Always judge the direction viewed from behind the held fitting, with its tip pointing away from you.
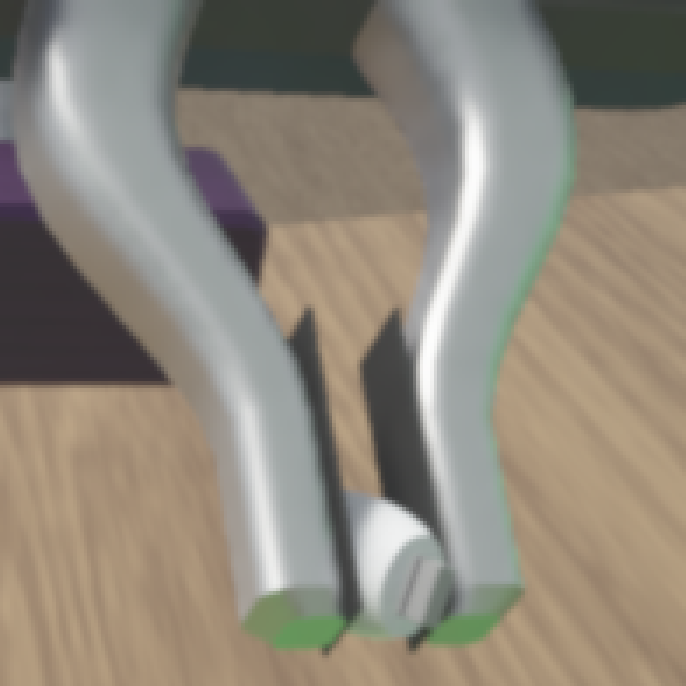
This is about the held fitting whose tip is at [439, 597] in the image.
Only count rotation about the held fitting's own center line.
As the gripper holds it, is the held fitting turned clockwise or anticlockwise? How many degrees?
anticlockwise, 16.3°
